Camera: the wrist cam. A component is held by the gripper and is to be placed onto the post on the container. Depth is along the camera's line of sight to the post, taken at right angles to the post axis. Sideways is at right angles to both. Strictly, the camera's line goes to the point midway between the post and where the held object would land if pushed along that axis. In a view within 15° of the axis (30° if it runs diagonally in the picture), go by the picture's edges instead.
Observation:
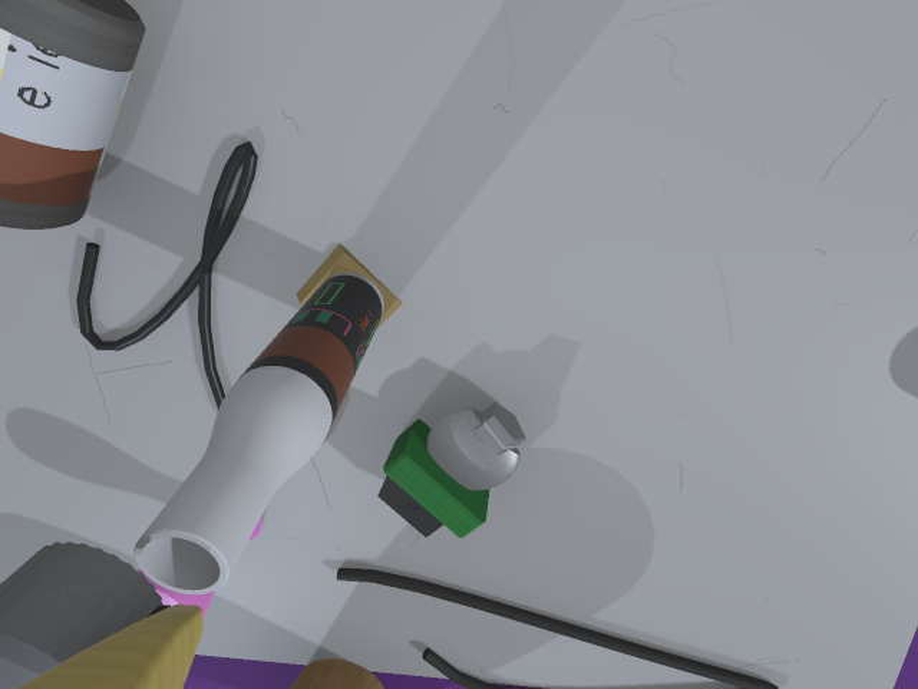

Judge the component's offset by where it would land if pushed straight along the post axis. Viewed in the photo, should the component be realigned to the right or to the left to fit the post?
Right

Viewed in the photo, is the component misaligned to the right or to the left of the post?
Left

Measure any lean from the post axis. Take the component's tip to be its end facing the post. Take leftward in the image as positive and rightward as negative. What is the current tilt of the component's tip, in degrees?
-5.3°
